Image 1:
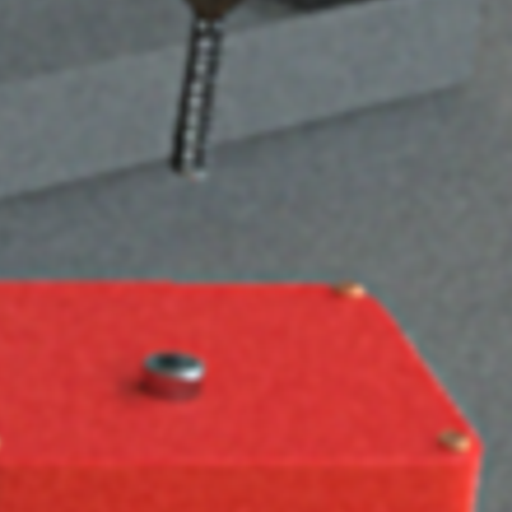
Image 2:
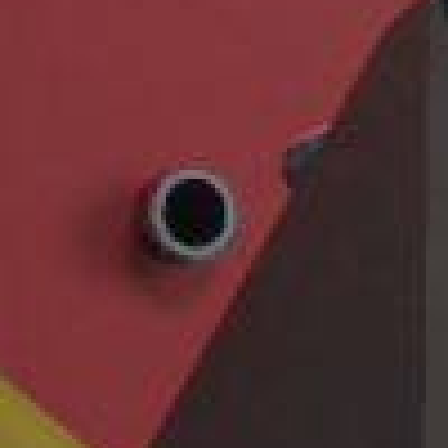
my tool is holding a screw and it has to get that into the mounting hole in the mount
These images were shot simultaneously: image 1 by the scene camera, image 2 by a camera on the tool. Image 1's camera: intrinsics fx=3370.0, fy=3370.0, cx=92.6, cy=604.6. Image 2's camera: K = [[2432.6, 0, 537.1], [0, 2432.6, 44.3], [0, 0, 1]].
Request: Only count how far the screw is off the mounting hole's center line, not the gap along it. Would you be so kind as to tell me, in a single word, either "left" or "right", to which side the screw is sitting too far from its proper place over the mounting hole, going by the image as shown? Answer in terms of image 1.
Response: left
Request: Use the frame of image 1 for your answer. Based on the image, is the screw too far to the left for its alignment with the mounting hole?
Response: Yes
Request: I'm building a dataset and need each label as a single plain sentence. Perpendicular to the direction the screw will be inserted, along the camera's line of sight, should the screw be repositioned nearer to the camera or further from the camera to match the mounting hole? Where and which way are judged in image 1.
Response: It should be repositioned nearer to the camera.
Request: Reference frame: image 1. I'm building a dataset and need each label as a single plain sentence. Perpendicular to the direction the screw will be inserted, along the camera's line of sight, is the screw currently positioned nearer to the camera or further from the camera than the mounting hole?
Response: It is positioned further from the camera.
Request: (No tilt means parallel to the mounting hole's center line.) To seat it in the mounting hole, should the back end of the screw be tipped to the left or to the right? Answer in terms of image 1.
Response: left
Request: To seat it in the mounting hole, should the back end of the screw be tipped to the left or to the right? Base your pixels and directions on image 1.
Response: left
